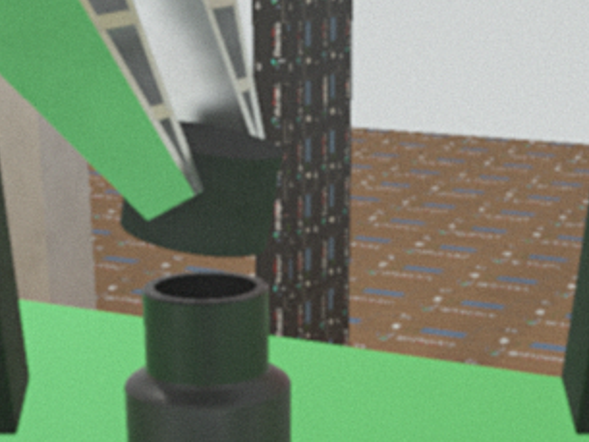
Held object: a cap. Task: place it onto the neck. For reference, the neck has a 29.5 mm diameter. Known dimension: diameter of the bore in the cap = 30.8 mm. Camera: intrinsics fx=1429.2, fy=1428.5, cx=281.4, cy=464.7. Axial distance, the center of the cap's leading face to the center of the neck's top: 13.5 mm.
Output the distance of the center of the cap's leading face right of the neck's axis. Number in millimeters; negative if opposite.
-2.5

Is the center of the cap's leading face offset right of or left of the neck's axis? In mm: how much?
Left, 2.5 mm

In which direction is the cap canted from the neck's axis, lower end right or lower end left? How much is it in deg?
Left, 10.5°

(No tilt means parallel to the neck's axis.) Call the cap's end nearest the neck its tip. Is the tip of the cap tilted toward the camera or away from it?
away

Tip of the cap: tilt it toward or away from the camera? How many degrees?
Toward, 2.3°

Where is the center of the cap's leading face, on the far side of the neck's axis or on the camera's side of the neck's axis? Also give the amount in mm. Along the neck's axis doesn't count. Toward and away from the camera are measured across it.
Camera's side, 6.4 mm

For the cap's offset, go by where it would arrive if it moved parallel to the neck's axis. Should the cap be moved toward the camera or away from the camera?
away from the camera
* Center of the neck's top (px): (205, 285)
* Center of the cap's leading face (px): (193, 234)
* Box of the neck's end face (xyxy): [144, 271, 265, 302]
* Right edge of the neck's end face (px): (265, 284)
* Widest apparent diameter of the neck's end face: 121 px
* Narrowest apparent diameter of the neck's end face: 31 px
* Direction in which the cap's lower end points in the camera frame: [-0.18, 0.90, 0.39]
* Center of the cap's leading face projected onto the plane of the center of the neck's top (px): (194, 293)
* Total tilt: 10.7°
